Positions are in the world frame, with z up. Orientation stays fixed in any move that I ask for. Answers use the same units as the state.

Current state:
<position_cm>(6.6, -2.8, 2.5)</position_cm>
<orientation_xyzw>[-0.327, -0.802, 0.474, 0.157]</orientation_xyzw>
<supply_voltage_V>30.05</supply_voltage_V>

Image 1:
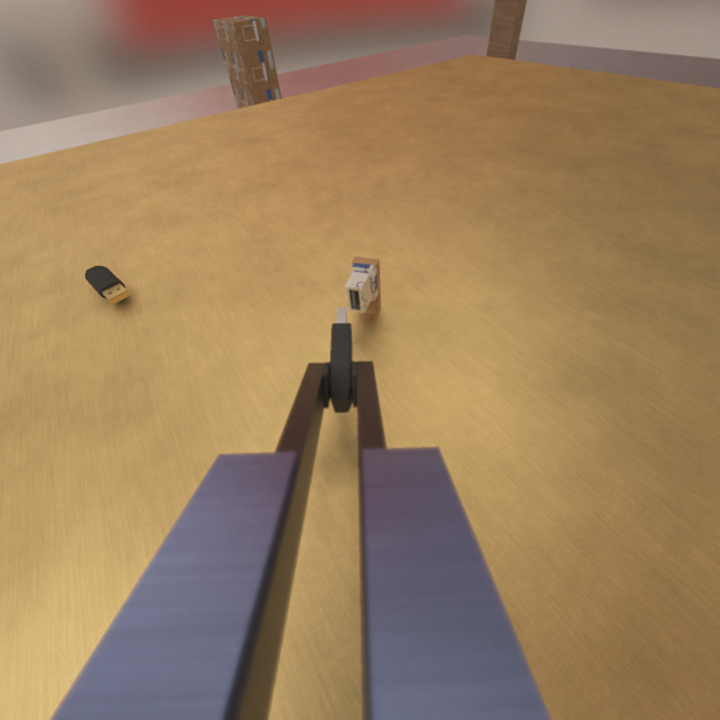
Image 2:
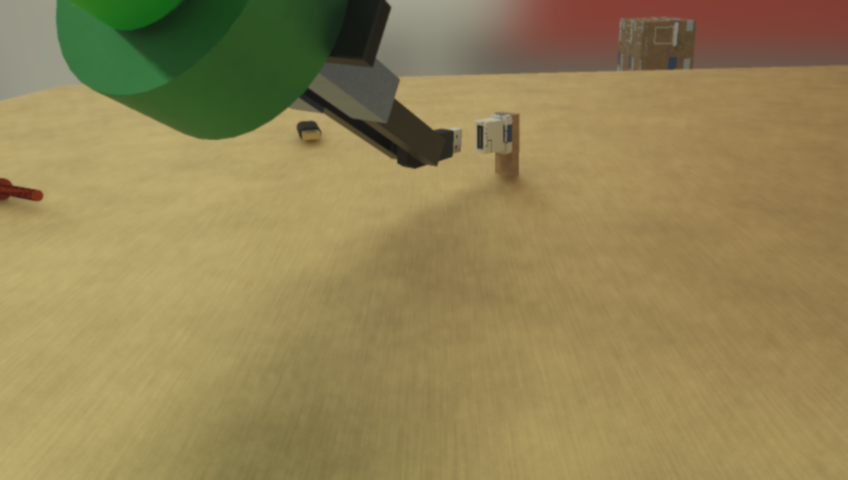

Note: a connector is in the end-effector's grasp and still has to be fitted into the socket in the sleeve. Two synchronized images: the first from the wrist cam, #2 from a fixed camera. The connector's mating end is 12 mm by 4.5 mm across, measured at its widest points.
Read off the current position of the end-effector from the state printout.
(6.6, -2.8, 2.5)
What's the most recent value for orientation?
[-0.327, -0.802, 0.474, 0.157]
